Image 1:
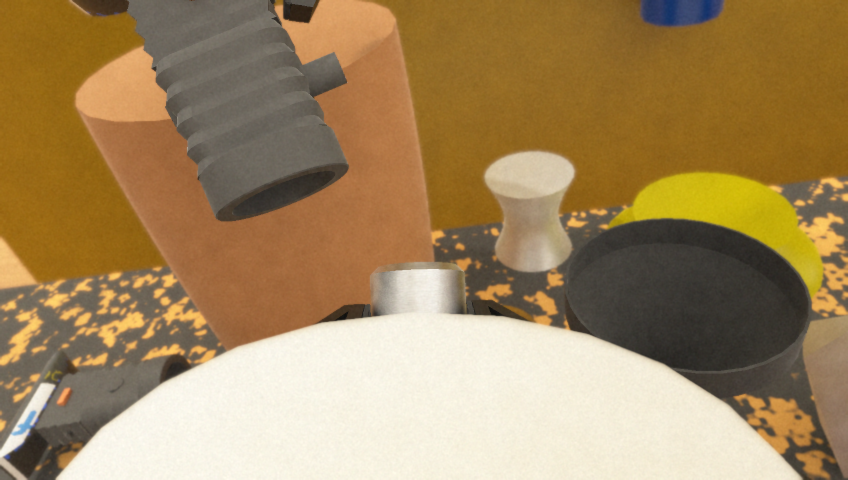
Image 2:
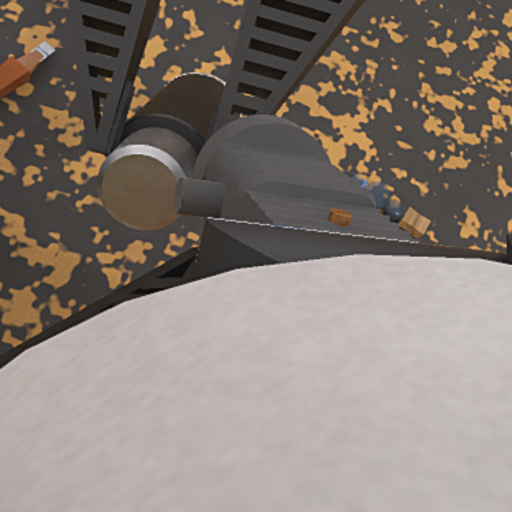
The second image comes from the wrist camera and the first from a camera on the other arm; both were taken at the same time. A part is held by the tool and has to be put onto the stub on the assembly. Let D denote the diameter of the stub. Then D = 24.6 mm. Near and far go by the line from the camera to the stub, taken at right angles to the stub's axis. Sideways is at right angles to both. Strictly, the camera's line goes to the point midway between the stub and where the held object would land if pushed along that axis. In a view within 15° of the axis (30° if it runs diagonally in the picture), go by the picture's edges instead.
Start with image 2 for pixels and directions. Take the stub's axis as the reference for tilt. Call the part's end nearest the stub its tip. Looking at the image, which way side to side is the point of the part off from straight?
Left

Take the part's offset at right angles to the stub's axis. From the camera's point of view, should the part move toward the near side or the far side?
Toward the far side.

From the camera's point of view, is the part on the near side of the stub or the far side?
The near side.

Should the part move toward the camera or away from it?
away

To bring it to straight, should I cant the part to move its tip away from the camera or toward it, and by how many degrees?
Tip toward the camera, 13.3°

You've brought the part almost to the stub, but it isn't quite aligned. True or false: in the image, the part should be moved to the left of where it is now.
True

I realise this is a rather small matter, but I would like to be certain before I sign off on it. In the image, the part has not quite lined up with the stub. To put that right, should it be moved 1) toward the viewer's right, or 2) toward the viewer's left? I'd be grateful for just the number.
2
